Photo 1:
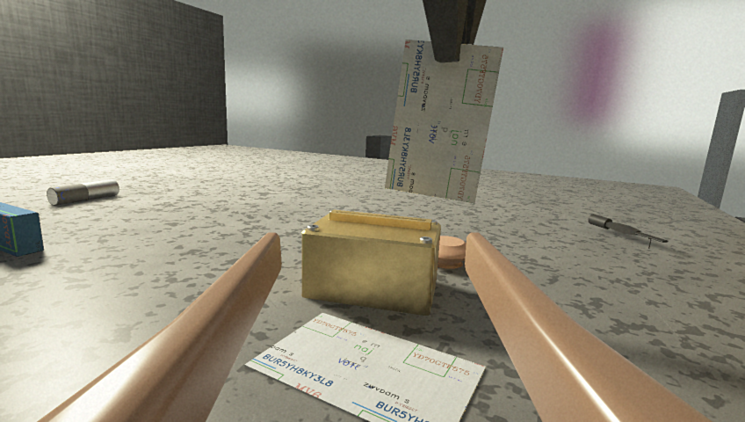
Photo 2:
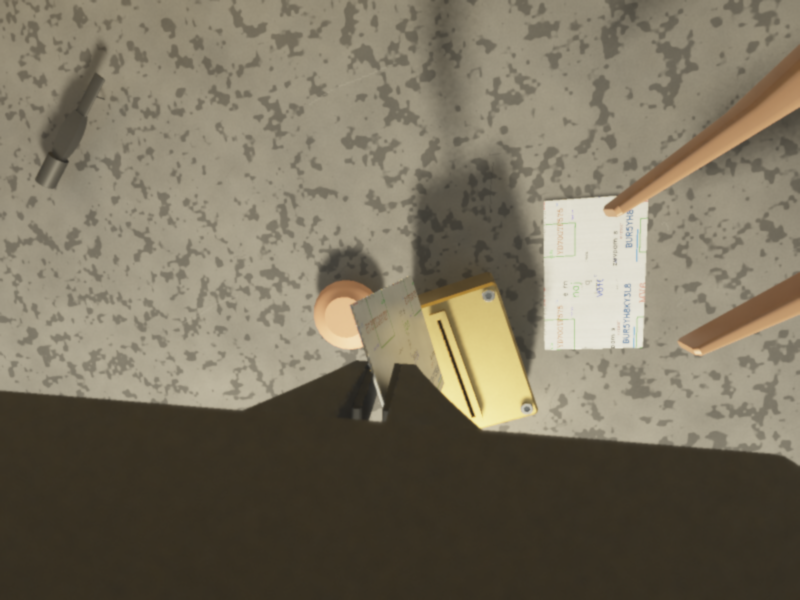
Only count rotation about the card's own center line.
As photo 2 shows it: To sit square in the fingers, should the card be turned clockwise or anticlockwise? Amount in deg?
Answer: 21 deg clockwise

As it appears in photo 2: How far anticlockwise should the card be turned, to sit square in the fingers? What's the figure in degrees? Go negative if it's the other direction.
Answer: -21

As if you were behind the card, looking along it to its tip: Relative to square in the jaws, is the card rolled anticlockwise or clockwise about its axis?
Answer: Anticlockwise
